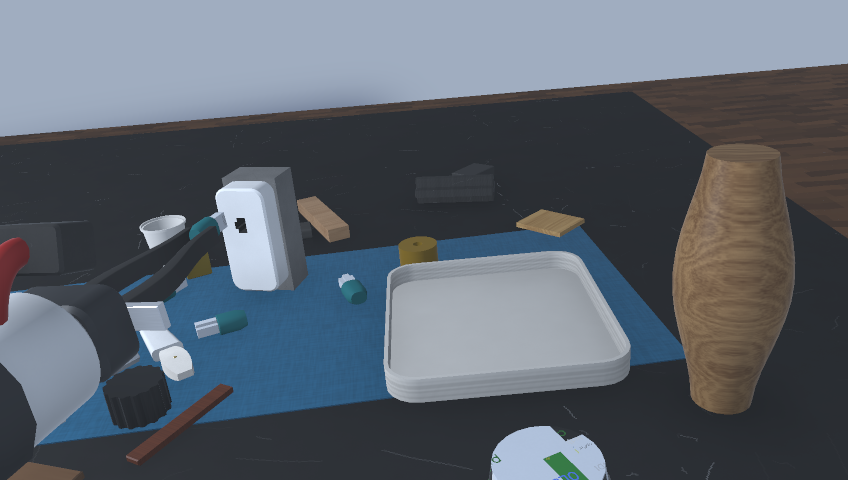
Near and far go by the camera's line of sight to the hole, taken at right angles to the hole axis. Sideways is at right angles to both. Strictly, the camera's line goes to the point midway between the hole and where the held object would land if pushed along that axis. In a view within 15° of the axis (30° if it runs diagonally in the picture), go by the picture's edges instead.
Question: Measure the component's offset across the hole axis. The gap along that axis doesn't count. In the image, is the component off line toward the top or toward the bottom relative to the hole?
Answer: Toward the top
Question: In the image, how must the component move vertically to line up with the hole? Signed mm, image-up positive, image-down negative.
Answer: -12 mm
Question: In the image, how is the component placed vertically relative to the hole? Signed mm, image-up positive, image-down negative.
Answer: +12 mm
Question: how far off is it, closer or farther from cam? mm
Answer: farther, 3 mm
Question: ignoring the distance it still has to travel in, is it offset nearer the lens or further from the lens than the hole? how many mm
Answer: further from the lens, 3 mm
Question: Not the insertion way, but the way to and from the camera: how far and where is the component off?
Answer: 3 mm too far from the camera
